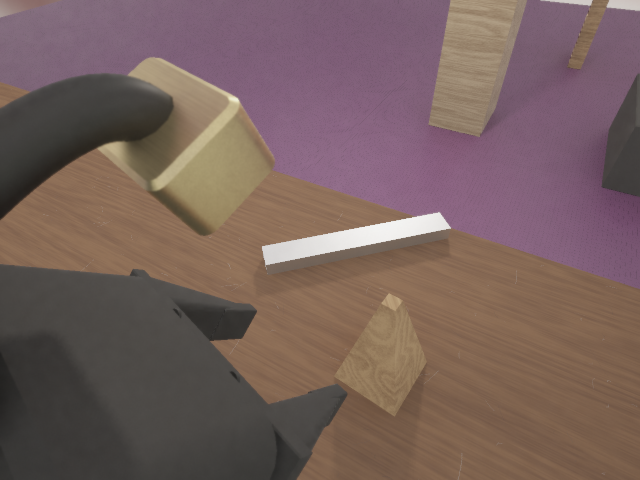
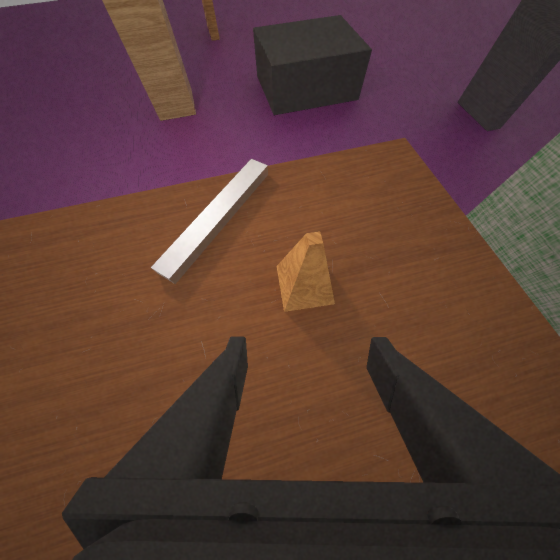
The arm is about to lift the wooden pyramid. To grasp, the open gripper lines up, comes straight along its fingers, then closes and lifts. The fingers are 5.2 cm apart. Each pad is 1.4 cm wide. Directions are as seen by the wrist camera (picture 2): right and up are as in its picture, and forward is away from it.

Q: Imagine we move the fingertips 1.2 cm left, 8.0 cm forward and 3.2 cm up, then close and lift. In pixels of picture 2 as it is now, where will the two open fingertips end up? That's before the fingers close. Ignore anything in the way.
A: [246, 279] and [312, 279]

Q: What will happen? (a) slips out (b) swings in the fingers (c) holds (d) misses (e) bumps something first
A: e

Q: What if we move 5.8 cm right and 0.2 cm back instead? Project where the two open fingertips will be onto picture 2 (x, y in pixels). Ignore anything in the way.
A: [383, 354] and [509, 354]

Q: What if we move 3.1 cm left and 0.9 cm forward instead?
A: [184, 346] and [294, 346]
